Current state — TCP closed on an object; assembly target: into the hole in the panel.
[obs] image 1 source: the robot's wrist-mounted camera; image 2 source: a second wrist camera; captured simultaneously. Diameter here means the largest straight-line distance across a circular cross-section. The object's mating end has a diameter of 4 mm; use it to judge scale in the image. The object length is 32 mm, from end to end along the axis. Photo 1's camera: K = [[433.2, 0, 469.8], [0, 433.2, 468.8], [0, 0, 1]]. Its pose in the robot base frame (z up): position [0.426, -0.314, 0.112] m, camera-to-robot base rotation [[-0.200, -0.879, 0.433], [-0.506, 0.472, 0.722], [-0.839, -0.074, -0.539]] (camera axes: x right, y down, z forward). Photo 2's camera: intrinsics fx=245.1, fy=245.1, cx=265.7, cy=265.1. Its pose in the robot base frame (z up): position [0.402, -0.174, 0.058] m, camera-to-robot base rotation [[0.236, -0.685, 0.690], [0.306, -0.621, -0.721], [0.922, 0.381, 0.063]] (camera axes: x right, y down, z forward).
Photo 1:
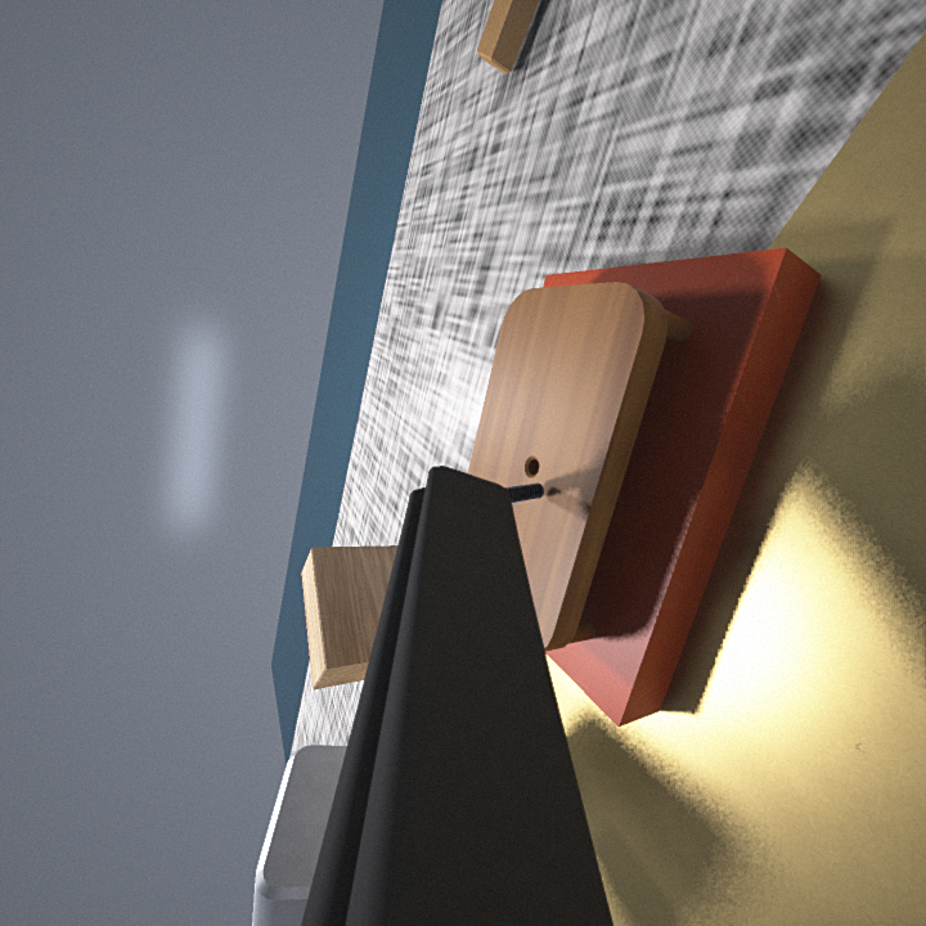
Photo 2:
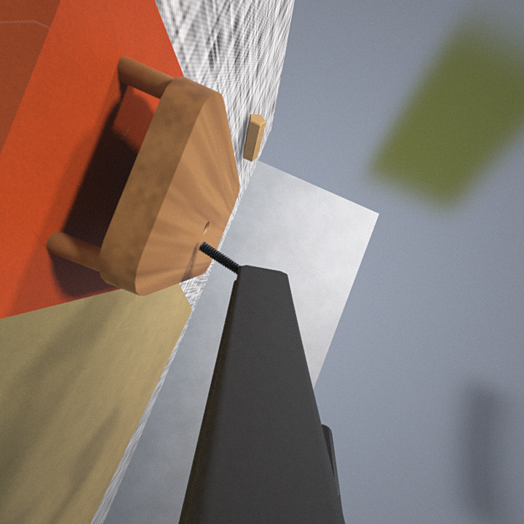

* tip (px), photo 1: [538, 490]
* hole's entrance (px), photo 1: [531, 466]
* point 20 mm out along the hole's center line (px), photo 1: [467, 460]
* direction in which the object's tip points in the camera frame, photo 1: [0.75, -0.07, 0.66]
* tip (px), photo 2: [201, 245]
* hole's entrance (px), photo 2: [206, 228]
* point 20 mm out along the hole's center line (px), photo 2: [254, 248]
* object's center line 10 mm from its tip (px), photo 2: [224, 260]
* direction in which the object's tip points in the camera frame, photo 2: [-0.84, -0.55, 0.03]
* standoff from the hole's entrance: 1.8 mm
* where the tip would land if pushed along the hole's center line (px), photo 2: [197, 243]
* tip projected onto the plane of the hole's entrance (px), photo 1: [544, 490]
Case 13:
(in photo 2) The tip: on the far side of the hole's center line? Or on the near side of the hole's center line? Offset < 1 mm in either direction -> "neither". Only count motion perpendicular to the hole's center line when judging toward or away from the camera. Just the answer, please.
near side
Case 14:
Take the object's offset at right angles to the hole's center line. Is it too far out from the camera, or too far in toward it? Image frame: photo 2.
Too far in toward the camera, 4.2 mm.
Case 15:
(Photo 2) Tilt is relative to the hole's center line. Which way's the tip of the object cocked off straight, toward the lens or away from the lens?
Away
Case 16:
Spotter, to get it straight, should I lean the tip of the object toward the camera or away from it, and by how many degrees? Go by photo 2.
Toward the camera, 5°
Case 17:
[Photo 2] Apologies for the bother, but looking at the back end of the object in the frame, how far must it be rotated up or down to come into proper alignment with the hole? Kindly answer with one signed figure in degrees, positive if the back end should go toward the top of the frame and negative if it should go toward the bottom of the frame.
+11°
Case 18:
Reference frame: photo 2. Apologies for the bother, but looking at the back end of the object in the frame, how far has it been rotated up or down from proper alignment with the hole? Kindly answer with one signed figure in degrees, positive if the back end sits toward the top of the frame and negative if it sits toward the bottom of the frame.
-11°
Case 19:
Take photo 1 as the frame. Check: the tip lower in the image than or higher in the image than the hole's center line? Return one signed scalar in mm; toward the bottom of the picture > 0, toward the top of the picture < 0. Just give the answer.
5.9
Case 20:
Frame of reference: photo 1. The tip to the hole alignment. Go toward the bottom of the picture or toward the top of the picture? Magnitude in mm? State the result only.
5.9 mm up
